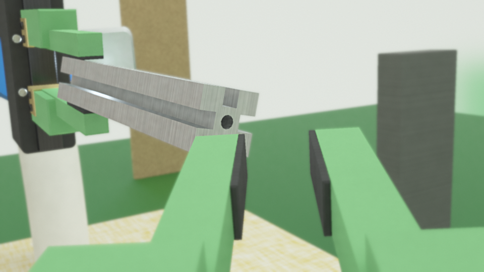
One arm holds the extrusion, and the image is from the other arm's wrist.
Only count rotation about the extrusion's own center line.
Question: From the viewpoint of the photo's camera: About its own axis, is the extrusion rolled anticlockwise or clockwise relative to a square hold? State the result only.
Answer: clockwise

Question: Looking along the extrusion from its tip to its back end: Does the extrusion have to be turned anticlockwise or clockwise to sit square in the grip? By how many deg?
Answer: 13° anticlockwise

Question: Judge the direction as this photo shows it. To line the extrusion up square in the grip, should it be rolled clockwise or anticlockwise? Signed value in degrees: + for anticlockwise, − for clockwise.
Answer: 13

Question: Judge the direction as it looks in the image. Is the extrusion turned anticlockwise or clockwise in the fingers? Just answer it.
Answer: clockwise

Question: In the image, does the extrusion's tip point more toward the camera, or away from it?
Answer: toward
